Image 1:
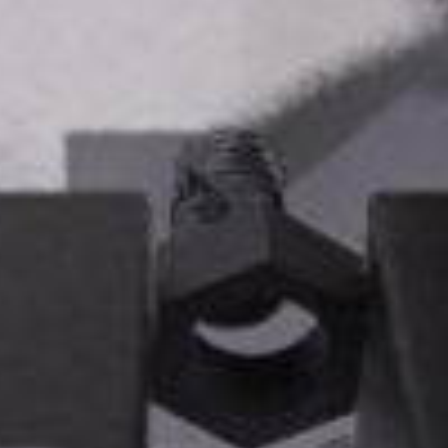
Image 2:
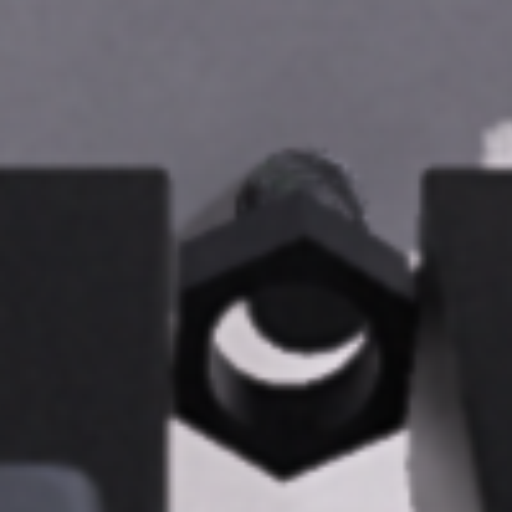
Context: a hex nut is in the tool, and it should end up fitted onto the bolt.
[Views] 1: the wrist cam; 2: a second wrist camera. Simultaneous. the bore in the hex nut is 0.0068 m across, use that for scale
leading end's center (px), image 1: (253, 295)
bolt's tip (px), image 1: (232, 283)
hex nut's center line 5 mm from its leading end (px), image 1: (257, 358)
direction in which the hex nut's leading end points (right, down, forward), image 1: [-0.01, -0.60, 0.80]
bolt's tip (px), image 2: (311, 297)
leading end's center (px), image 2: (288, 309)
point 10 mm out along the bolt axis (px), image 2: (323, 403)
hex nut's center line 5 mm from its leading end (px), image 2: (293, 361)
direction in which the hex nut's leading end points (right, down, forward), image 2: [-0.01, -0.43, 0.90]
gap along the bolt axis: 1.1 mm
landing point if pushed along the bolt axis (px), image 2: (287, 298)
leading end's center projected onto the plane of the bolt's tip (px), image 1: (253, 282)
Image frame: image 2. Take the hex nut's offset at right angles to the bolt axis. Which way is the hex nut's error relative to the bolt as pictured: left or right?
Left
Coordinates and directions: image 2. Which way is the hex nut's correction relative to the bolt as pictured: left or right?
Right
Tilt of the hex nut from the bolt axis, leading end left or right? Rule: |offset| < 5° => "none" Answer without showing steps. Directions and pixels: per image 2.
none
